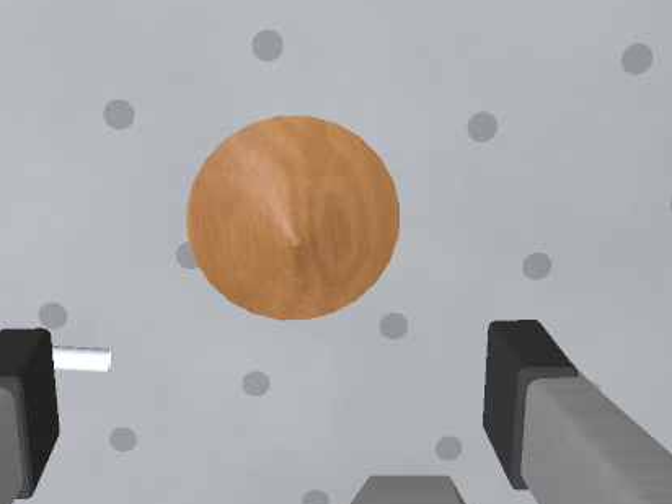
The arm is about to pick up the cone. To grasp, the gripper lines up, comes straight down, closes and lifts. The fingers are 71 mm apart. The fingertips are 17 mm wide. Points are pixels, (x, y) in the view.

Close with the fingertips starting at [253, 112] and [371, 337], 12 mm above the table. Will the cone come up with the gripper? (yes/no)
no
